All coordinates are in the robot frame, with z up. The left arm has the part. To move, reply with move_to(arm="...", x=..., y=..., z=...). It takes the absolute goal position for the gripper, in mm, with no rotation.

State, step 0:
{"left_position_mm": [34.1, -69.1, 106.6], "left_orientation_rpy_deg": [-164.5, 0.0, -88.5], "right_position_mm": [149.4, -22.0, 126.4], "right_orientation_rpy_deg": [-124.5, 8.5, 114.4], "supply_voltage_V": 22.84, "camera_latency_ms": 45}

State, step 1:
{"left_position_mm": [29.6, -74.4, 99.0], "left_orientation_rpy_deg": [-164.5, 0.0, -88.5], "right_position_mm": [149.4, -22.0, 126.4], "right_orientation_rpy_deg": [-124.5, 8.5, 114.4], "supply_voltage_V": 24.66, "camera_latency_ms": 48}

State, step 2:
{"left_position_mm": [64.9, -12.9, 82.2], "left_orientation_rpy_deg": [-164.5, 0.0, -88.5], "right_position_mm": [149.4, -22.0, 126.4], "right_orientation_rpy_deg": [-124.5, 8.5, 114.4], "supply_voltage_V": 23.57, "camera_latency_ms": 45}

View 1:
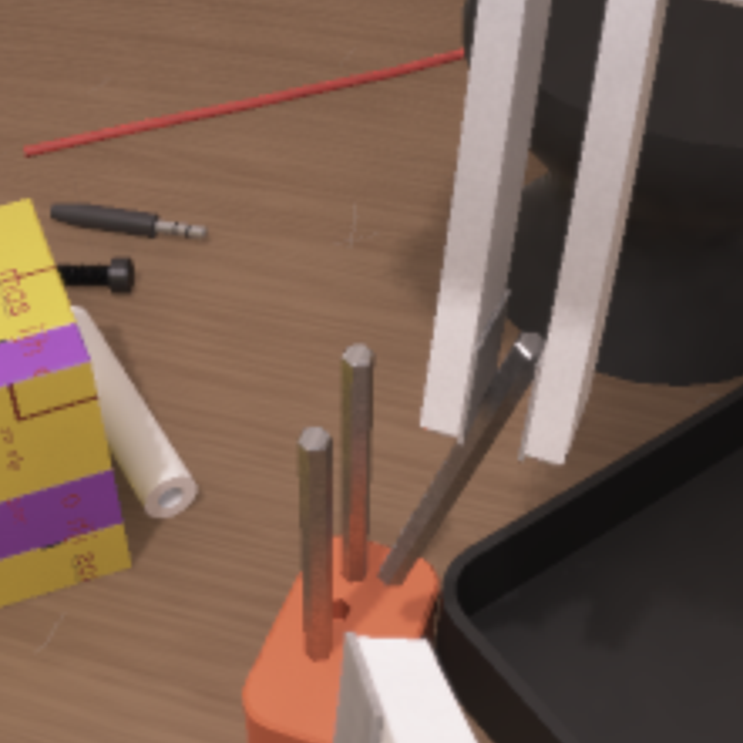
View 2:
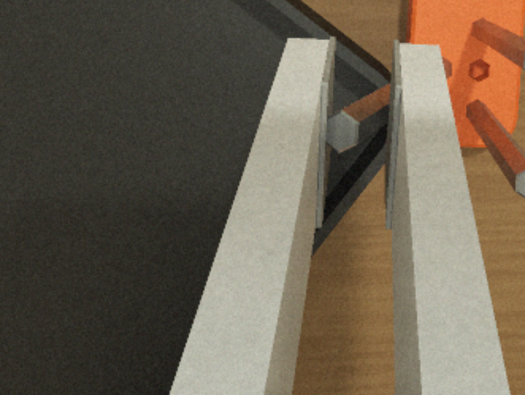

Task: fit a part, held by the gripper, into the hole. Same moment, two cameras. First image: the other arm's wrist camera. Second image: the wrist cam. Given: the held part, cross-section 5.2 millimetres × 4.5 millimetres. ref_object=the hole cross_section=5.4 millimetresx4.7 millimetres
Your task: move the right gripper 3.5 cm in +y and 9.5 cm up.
move_to(arm="right", x=149.4, y=13.0, z=221.4)
